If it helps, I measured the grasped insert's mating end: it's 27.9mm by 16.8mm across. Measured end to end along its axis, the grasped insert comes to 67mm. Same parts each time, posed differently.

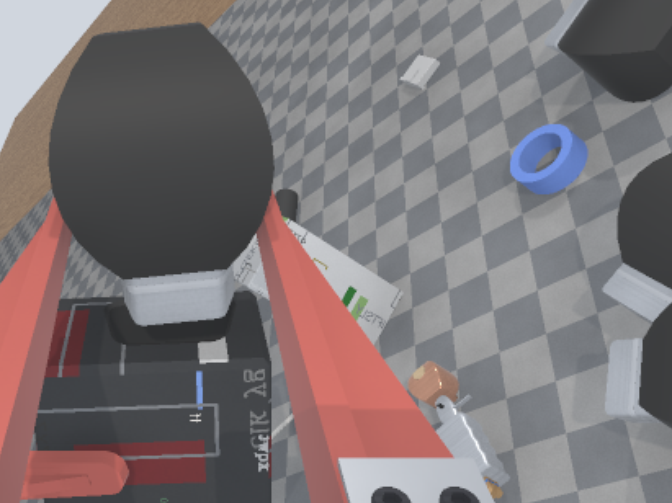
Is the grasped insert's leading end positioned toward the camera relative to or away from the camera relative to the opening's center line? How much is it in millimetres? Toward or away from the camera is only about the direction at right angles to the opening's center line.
0.7 mm toward

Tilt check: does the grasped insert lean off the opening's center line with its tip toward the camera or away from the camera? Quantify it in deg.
7 degrees toward

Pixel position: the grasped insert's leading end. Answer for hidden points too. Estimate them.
(180, 309)

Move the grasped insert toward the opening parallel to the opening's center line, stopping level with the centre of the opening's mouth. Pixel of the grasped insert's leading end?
(180, 320)

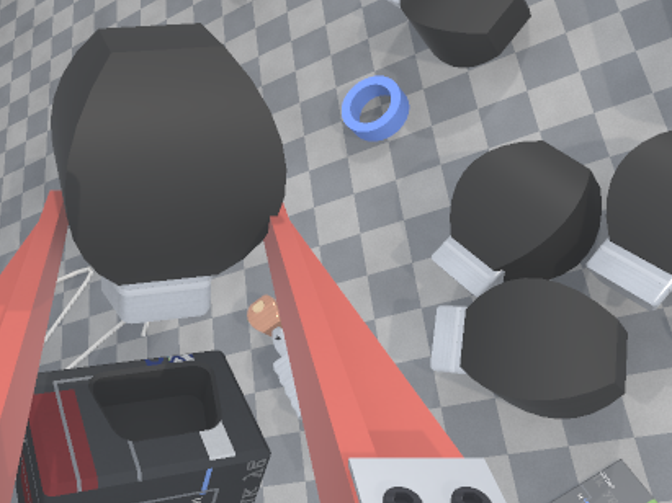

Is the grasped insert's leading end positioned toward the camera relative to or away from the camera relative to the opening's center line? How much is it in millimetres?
14.9 mm away

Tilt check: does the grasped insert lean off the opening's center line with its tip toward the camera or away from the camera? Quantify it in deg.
8 degrees toward

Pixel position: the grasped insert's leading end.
(160, 301)

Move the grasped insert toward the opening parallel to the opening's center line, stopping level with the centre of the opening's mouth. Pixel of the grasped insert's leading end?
(150, 352)

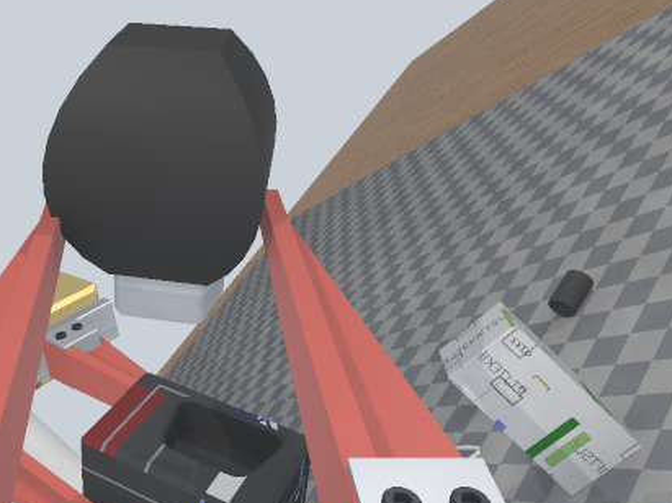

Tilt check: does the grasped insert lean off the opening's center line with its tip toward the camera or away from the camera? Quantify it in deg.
0 degrees

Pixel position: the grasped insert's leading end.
(164, 302)

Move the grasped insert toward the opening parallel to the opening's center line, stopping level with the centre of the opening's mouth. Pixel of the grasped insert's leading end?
(160, 433)

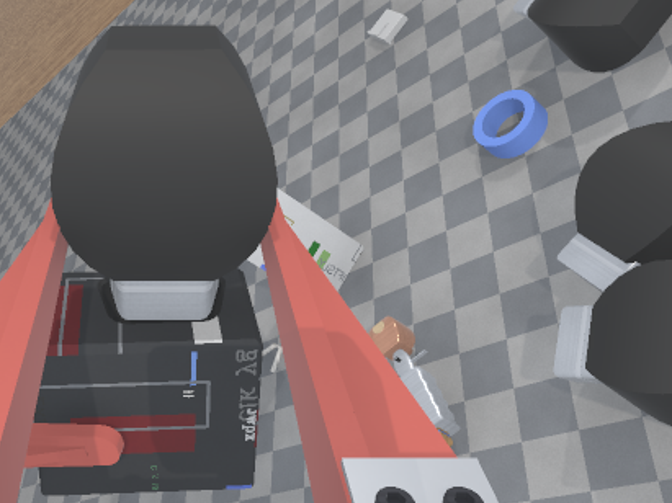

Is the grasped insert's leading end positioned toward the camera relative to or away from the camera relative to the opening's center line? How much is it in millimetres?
2.3 mm toward

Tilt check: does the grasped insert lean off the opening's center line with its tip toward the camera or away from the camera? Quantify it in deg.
0 degrees

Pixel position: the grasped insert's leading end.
(164, 301)

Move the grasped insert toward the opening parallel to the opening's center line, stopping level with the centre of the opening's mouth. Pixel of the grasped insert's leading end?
(164, 302)

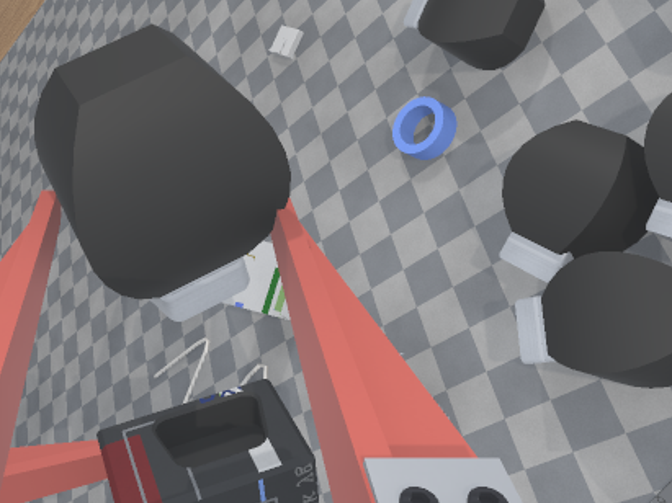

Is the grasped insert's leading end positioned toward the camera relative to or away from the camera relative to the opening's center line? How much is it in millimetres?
0.8 mm away

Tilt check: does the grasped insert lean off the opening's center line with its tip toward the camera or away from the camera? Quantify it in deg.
8 degrees away

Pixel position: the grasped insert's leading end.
(201, 286)

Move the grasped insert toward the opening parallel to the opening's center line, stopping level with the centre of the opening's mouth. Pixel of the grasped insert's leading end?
(224, 425)

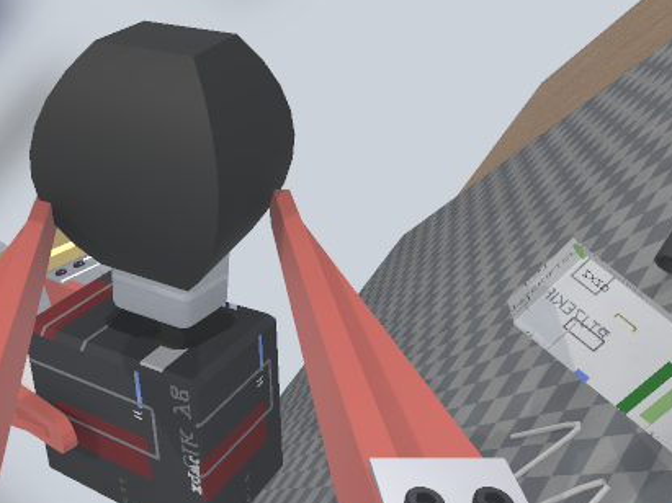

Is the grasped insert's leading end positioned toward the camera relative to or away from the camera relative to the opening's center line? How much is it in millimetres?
3.3 mm away

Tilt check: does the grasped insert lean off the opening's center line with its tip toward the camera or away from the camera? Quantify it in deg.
5 degrees away

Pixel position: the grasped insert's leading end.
(164, 301)

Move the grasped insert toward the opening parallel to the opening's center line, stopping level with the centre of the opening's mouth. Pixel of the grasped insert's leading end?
(165, 310)

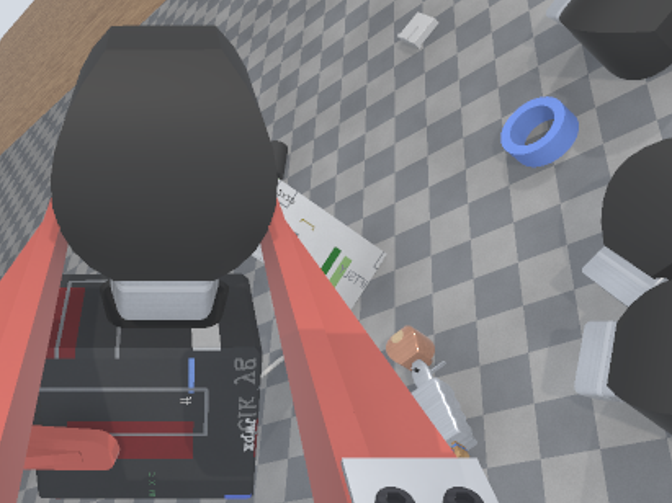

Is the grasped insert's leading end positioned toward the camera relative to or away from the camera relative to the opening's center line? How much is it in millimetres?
0.0 mm

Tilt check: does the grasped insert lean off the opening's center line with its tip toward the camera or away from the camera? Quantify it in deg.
0 degrees

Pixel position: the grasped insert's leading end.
(164, 301)

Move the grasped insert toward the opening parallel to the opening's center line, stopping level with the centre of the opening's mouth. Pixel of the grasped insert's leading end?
(164, 302)

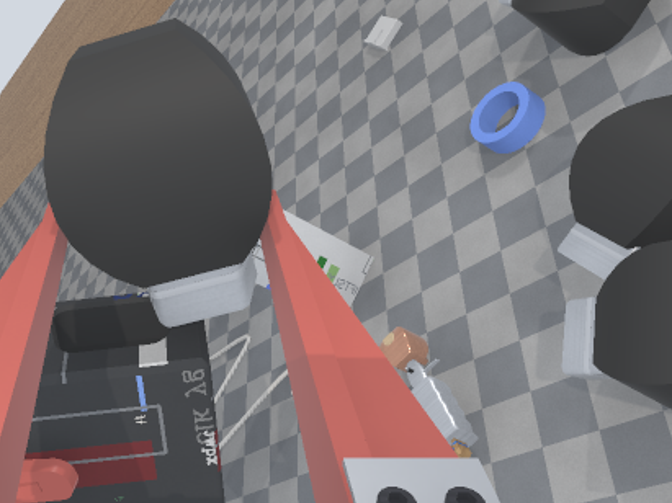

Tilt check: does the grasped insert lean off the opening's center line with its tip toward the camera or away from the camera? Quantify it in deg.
5 degrees toward

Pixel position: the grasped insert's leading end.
(205, 302)

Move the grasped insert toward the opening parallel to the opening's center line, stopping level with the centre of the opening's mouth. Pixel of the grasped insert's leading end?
(206, 312)
